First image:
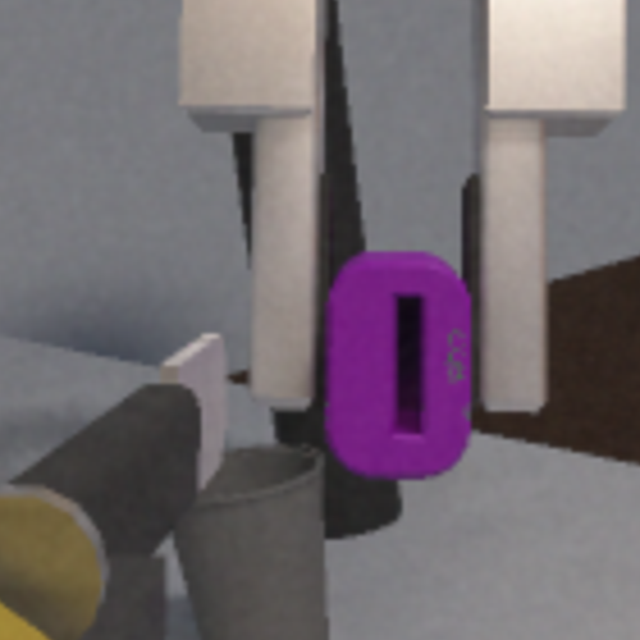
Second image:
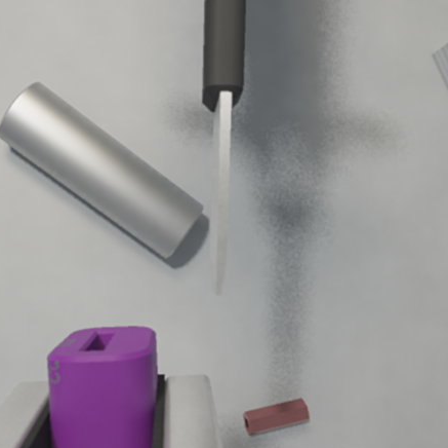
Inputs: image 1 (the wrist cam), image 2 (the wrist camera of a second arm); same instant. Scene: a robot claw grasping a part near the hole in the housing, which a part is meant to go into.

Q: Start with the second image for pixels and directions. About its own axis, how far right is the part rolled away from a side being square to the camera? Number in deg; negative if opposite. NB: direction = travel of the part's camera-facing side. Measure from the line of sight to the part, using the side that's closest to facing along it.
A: +5
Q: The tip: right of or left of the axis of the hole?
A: Right
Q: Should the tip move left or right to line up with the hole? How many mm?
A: Left, 26.0 mm
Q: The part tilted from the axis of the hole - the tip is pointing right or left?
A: Left
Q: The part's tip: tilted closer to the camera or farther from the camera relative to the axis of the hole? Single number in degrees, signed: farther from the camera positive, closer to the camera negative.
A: -1
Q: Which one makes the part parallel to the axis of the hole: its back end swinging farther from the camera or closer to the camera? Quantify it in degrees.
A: Closer, 1 degree
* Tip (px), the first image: [222, 390]
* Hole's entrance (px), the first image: [408, 366]
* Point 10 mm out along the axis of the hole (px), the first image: [409, 375]
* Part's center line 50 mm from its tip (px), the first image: [151, 460]
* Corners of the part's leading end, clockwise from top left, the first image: [219, 356], [226, 356], [225, 425], [218, 425]
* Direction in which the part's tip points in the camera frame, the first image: [0.09, 0.01, 1.00]
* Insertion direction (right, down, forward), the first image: [0.04, 0.02, 1.00]
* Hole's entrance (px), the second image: [99, 339]
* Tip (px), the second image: [216, 293]
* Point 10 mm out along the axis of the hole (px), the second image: [97, 293]
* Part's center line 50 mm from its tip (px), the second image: [222, 61]
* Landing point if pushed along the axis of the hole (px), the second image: [217, 332]
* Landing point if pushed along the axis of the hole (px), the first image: [228, 382]
